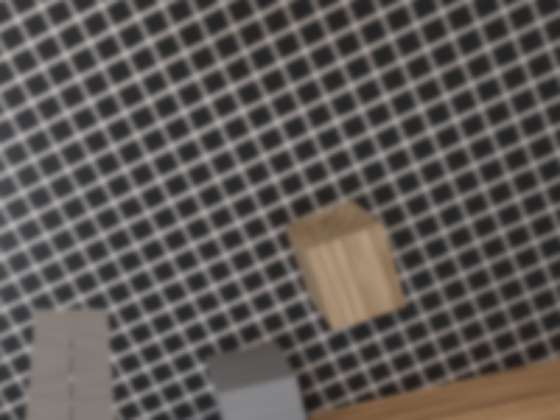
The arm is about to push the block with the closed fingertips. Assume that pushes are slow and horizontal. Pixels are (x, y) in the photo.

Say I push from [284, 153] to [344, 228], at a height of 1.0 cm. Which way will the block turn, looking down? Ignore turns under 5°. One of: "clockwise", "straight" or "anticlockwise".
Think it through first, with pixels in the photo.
In the photo, it goes mostly down.
The center of mass is at [343, 263]. Projected to the push's height, it's at [338, 258].
The push's line passes right of the center of mass.
Pushing down, right of the center of mass, turns it clockwise.
Answer: clockwise
